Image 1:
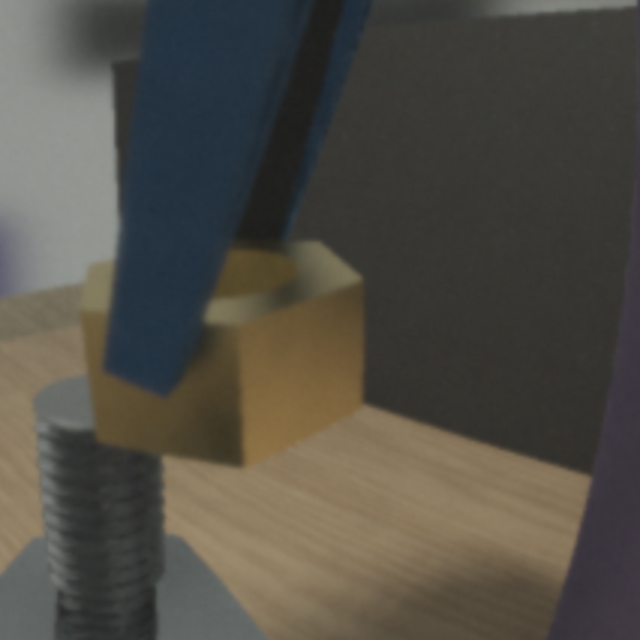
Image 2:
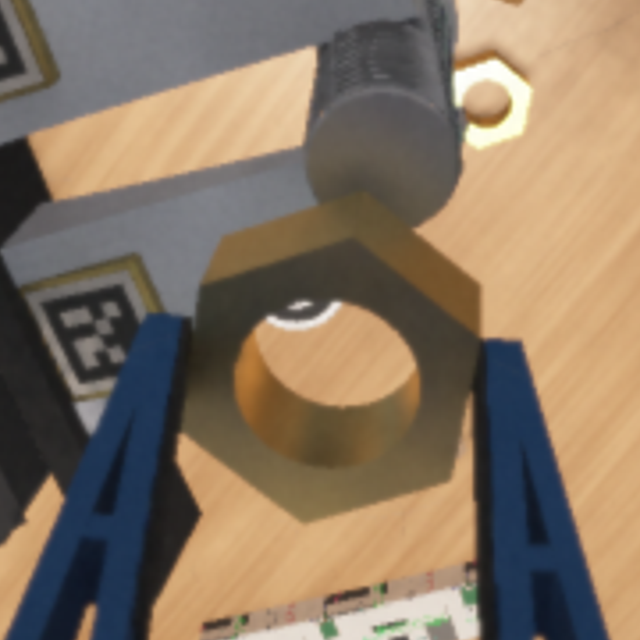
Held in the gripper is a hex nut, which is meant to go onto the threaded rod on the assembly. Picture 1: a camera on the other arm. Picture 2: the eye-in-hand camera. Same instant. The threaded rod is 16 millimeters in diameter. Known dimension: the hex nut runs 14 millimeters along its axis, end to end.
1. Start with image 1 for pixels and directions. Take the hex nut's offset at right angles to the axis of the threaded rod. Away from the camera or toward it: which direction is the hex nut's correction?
Away from the camera.
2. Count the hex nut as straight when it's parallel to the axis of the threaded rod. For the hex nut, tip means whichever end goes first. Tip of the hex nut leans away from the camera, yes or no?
Yes
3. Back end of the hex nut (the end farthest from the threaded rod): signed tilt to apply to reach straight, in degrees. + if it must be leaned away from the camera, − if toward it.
2°
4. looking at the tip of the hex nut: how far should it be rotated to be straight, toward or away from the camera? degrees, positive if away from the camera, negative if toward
-2°
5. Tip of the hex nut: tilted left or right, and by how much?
Right by 4°
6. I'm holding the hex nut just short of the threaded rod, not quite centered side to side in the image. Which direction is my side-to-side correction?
Leftward.
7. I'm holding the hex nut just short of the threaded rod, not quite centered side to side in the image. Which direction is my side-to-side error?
Rightward.
